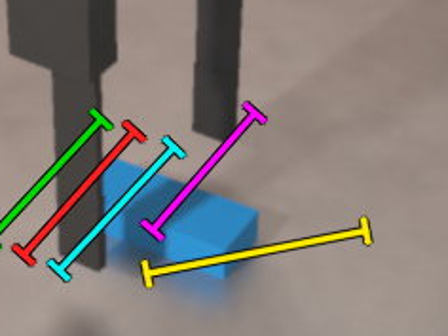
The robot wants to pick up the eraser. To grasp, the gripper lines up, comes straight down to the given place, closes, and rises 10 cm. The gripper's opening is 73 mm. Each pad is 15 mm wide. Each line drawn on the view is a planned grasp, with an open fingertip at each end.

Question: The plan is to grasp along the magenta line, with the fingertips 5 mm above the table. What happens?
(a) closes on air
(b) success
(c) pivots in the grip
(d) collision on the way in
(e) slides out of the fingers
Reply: d
